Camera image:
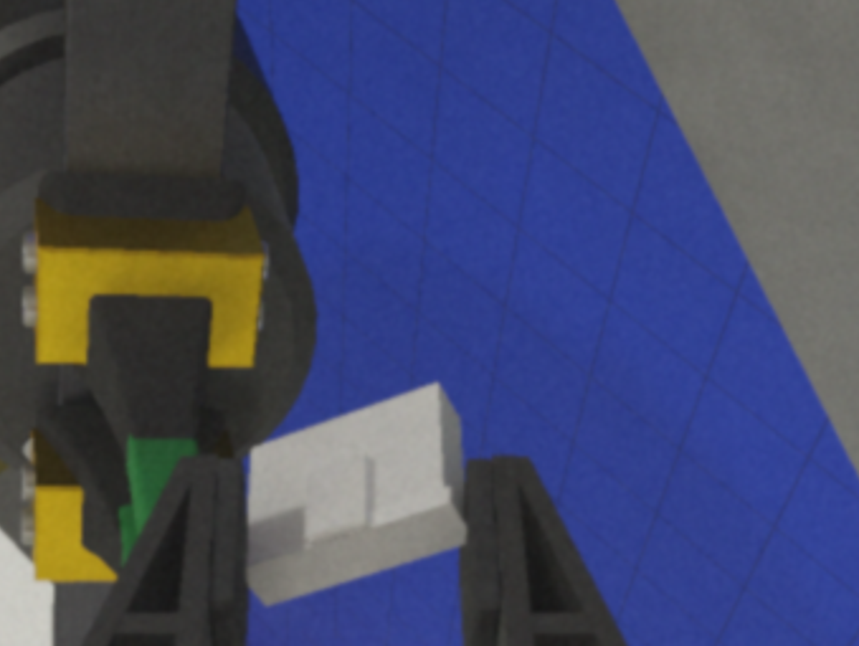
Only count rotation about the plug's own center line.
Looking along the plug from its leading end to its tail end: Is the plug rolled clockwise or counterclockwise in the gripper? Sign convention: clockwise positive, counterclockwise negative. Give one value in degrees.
26
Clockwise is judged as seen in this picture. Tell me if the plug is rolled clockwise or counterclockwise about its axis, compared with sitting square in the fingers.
Counterclockwise
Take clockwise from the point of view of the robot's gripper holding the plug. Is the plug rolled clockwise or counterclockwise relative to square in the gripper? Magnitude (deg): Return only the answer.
Counterclockwise, 26°
